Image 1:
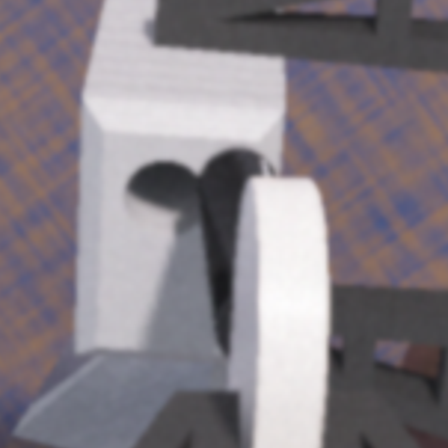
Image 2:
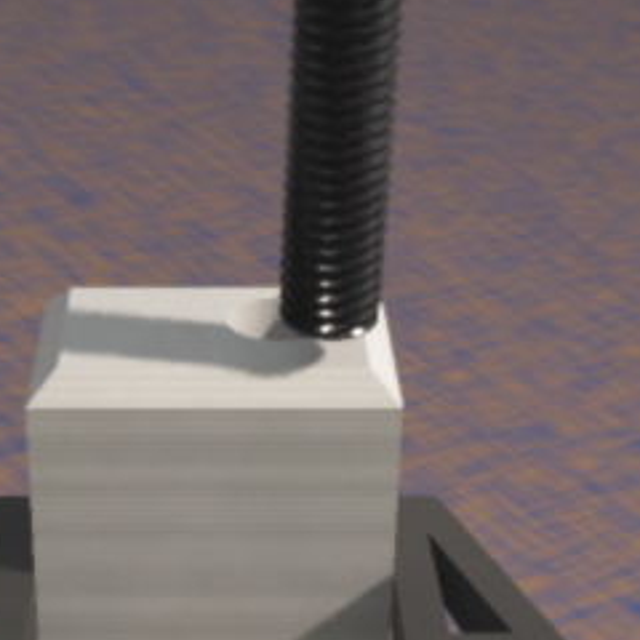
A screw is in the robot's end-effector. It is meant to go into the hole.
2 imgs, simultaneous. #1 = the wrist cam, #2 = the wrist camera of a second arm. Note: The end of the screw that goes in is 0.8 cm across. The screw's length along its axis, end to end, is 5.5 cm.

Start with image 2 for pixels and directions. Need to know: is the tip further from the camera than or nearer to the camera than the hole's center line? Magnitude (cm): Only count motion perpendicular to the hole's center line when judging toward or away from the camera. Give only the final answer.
0.67 cm nearer

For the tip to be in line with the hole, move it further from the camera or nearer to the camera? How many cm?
0.67 cm further

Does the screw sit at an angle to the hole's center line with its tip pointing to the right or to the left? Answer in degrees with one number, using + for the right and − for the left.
-1

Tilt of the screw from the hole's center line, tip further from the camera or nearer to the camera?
further

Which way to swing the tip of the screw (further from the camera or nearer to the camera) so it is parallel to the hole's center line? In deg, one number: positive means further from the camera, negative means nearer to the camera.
-5
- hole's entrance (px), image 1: (165, 198)
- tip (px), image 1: (236, 182)
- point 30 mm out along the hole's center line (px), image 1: (148, 340)
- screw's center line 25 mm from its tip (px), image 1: (255, 295)
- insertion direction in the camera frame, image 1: [-0.01, -0.46, 0.89]
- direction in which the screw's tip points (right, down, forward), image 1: [-0.09, -0.45, 0.89]
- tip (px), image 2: (329, 317)
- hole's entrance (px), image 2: (278, 318)
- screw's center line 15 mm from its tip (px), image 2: (339, 136)
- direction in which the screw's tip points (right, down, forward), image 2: [-0.02, 0.83, 0.55]
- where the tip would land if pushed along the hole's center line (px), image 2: (327, 355)
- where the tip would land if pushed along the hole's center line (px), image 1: (237, 169)

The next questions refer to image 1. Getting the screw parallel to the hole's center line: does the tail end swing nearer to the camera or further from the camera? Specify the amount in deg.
1° further
